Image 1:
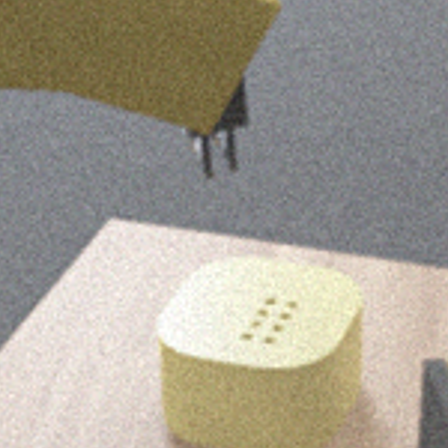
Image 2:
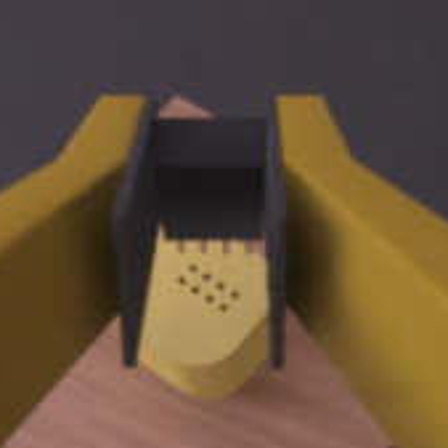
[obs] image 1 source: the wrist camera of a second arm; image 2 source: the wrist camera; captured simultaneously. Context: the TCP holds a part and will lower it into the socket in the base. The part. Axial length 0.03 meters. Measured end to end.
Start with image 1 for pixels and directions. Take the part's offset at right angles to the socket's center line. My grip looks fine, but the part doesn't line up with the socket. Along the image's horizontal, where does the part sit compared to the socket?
To the left of it.

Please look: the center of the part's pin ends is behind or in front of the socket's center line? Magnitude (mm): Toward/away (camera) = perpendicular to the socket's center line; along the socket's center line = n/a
In front, 8.5 mm

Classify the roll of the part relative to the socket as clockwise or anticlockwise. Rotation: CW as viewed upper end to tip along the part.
Anticlockwise

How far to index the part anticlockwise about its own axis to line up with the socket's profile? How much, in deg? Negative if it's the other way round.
-38

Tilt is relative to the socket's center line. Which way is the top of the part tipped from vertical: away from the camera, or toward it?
toward

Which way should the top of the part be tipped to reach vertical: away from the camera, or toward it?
away
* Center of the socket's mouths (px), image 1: (270, 320)
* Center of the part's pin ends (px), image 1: (209, 152)
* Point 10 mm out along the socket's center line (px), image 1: (269, 262)
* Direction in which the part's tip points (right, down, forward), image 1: [0.13, 0.74, 0.66]
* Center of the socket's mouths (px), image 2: (208, 287)
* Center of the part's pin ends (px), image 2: (215, 241)
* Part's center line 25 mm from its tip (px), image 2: (210, 159)
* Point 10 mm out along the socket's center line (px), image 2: (201, 261)
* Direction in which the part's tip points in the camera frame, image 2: [0.00, 0.55, 0.83]
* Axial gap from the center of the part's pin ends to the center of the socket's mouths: 32.6 mm
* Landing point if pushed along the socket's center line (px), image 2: (237, 332)
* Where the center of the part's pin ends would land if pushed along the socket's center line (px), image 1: (216, 352)
